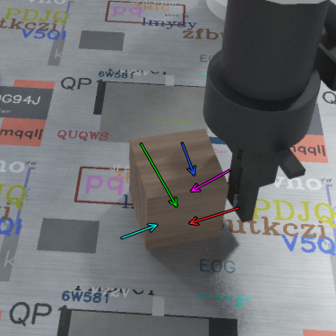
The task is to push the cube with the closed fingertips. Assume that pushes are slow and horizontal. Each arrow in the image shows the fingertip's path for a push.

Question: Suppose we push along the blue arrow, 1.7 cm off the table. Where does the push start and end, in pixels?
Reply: From (182, 143) to (193, 174)

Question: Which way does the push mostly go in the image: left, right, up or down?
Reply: down

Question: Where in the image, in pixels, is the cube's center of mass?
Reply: (175, 188)

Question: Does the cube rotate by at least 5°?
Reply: Yes
